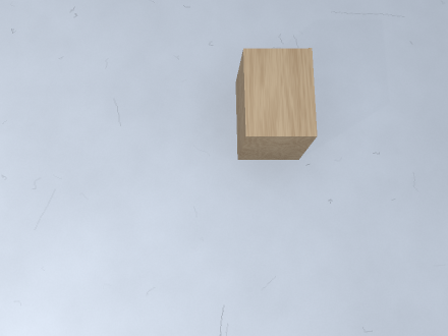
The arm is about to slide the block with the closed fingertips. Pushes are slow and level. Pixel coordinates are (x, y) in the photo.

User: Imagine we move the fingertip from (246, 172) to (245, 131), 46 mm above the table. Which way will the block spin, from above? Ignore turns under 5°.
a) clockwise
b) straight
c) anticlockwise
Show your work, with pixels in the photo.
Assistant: In the photo, it goes mostly up.
The center of mass is at (272, 107). Projected to the push's height, it's at (276, 98).
The push's line passes left of the center of mass.
Pushing up, left of the center of mass, turns it clockwise.
Answer: a
